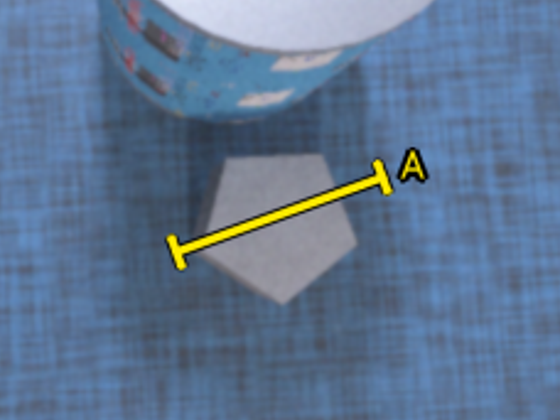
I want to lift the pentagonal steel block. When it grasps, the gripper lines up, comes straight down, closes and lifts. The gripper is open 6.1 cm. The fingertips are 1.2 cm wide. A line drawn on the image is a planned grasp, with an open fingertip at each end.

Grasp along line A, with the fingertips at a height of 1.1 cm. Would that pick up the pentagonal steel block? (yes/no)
yes
